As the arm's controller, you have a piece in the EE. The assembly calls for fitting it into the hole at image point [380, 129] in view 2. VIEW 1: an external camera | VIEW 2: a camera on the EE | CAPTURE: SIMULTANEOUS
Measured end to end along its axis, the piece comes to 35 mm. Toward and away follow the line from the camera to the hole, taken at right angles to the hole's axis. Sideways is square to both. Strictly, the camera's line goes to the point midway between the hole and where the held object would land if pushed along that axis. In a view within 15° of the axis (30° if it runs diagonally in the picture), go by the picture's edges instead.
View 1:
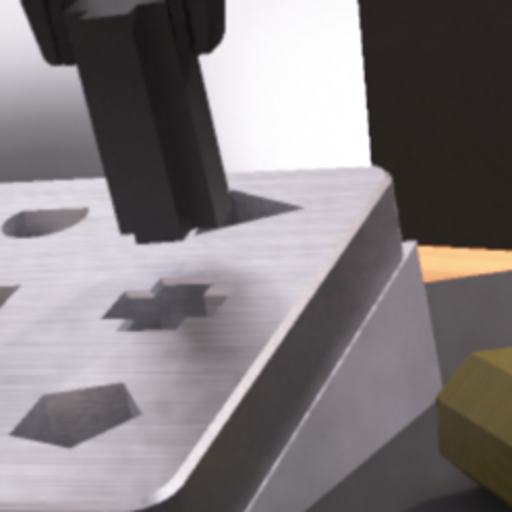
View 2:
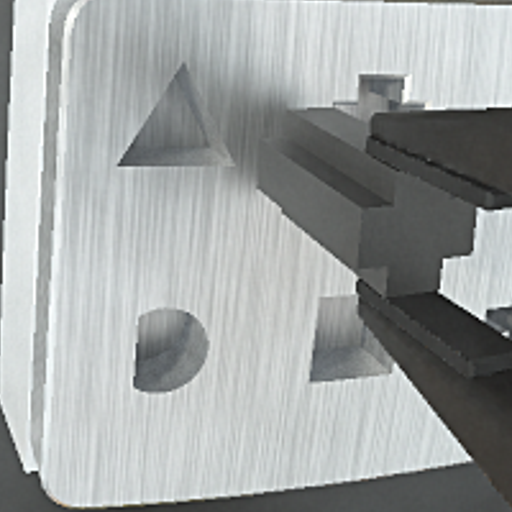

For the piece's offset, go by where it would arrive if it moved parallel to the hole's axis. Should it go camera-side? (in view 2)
No.
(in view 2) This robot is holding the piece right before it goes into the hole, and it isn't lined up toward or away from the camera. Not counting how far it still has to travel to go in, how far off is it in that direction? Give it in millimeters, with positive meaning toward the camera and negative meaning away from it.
+12.5 mm
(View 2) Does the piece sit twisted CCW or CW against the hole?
It sits twisted 2° CCW.
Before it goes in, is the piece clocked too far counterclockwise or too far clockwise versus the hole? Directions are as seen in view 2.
counterclockwise
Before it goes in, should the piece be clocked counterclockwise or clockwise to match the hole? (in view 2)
clockwise
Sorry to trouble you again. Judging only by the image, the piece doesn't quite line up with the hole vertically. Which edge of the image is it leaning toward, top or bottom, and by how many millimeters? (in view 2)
Bottom, 9.3 mm
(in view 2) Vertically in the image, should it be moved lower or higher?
Higher
